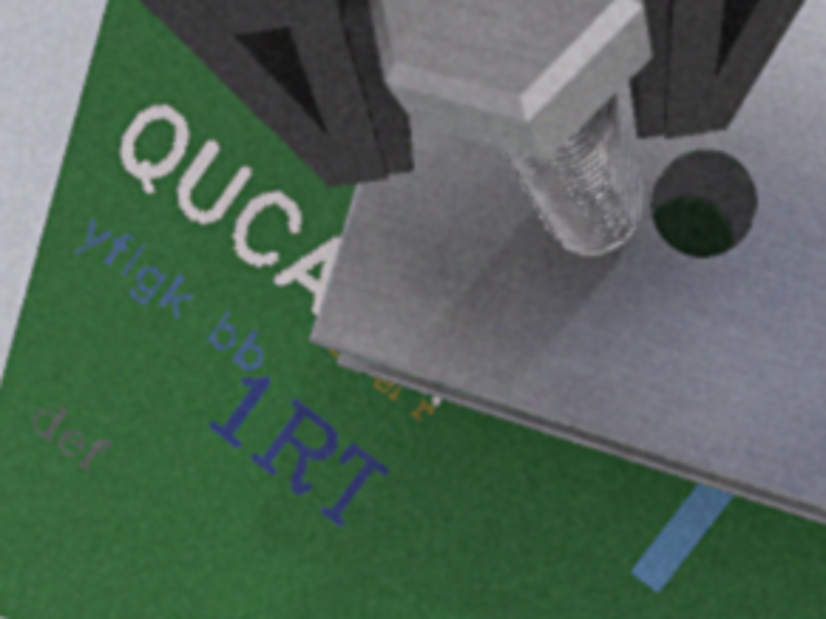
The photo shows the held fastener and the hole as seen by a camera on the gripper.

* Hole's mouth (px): (703, 203)
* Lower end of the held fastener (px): (593, 204)
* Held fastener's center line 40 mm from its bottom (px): (524, 37)
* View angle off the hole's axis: 16°
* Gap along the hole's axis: 2 mm
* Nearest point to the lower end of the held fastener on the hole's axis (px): (706, 197)
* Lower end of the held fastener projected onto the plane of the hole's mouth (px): (592, 210)
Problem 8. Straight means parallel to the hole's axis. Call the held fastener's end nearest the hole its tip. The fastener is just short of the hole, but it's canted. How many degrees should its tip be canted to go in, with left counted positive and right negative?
+8°
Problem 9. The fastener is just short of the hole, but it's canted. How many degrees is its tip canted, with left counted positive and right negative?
-8°
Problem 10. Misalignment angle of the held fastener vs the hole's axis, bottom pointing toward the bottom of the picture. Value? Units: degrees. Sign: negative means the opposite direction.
1
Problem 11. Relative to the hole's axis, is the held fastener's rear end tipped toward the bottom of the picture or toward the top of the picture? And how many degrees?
Up, 1°
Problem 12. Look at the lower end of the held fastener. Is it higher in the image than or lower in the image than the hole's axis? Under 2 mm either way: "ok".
ok
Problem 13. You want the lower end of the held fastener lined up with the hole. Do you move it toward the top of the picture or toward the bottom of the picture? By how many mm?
Up, 1 mm
